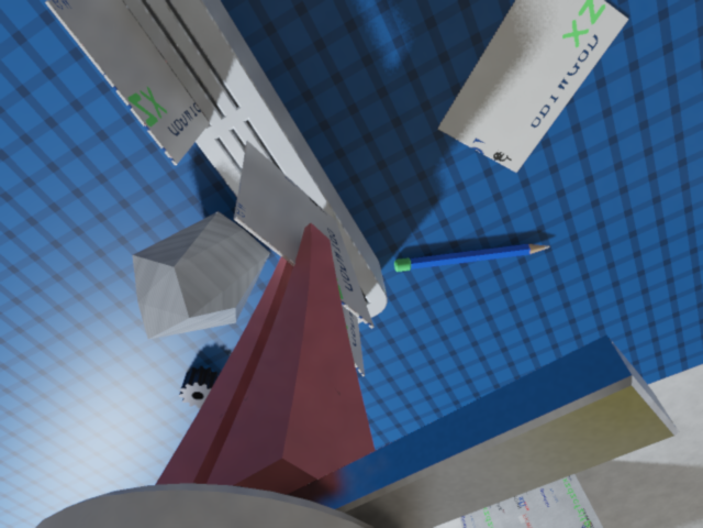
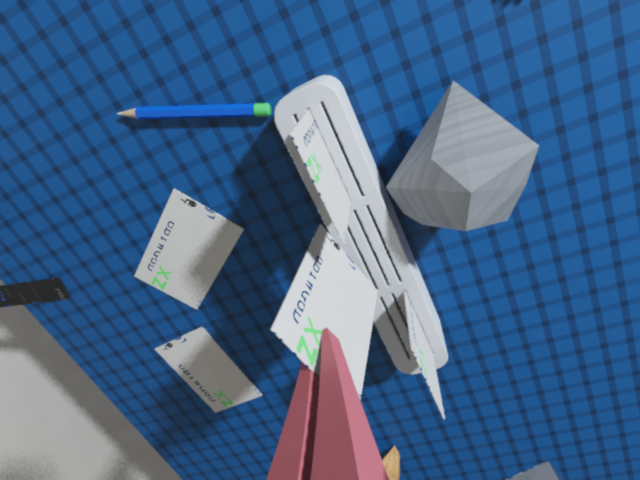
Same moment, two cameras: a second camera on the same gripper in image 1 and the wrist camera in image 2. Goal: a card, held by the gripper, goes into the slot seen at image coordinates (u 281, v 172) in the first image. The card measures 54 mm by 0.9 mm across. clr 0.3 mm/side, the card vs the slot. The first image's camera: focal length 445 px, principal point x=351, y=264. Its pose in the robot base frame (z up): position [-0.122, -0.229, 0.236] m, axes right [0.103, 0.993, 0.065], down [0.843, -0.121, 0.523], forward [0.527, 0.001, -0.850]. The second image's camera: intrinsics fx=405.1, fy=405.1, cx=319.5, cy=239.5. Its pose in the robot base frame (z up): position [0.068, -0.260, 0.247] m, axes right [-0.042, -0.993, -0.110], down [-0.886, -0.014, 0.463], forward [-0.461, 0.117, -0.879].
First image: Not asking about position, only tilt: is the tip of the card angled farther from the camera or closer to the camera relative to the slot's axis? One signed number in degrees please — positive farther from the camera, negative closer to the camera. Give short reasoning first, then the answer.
If it were straight, the card would be seen about 22° from end-on
It's seen about 18° from end-on
Its rear end leans 22 - 18 = 4° closer to the camera, so its tip points farther from the camera
=> 4

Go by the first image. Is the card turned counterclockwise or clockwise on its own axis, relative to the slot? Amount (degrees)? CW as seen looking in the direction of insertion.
14° counterclockwise

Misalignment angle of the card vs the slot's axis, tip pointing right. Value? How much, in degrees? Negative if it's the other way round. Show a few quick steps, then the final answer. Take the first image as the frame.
Tip at x=293, y=183
50 mm back along its center line: x=301, y=227
If it were straight, that would be at x=287, y=235
The difference has a component of 12.8 px right
At about 2.85 px/mm, that's 12.8 / 2.85 = 4.5 mm
Its rear end leans asin(4.5 / 50) = 5° that way, so its tip points left
=> -5

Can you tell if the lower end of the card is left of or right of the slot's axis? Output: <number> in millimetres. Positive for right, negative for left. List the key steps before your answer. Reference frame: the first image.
Tip at x=293, y=183, slot at x=281, y=172
Gap along the axis ≈ 9.2 mm
Pushed straight in, it lands at x=294, y=176
Its miss has a component of 13.6 px right
Scale that way ≈ 2.17 px/mm
Offset = 13.6 / 2.17 = 6.3 mm
=> 6.3
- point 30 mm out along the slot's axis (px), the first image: x=276, y=198
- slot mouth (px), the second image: x=360, y=254
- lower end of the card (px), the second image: x=349, y=258
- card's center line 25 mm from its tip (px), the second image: x=342, y=284
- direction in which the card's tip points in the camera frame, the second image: [0.22, -0.50, 0.84]
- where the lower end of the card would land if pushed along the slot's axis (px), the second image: x=350, y=250

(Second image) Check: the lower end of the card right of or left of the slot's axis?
left

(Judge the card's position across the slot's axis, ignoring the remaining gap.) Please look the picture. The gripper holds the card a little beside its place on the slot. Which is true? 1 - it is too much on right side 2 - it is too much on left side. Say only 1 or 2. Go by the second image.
2
